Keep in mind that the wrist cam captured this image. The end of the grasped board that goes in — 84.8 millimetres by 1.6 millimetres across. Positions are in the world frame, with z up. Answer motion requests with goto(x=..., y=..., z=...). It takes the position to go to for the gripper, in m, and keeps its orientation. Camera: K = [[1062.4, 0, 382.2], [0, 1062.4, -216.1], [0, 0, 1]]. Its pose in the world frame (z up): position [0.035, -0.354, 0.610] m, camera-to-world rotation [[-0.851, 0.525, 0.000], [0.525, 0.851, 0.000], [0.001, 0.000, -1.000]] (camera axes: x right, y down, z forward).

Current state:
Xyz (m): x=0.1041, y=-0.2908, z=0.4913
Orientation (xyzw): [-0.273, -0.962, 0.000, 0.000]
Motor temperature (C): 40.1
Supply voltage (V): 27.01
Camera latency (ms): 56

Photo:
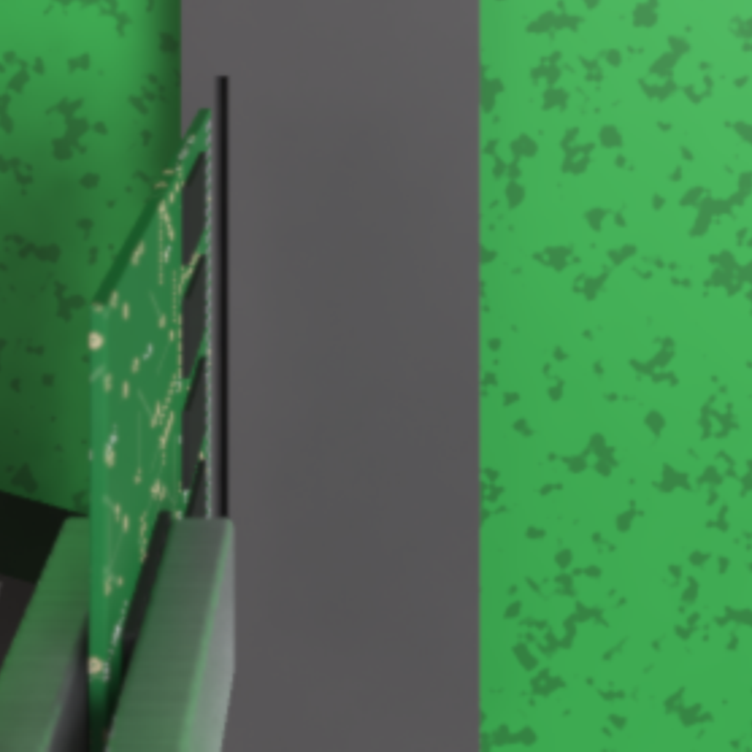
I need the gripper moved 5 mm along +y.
goto(x=0.1041, y=-0.2858, z=0.4913)
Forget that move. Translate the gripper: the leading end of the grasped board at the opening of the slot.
goto(x=0.1041, y=-0.2908, z=0.4756)
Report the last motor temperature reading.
40.1 C
